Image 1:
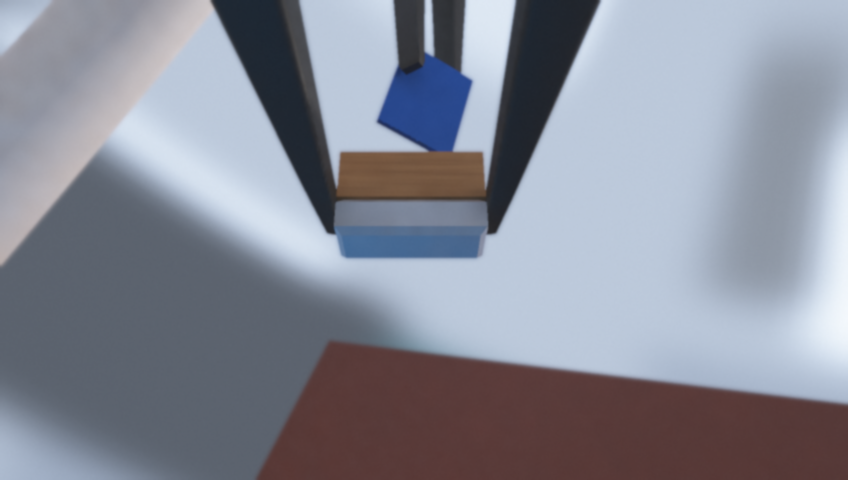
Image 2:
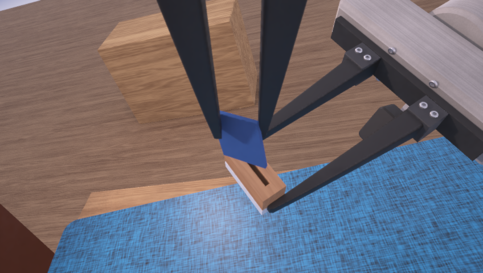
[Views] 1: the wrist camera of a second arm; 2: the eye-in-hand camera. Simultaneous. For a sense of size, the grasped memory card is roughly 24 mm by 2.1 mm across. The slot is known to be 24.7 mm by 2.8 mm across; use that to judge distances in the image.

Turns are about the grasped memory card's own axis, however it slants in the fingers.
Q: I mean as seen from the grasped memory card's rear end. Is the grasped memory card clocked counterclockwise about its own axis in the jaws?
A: No
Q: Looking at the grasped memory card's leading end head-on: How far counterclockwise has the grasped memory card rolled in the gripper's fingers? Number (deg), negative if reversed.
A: 29
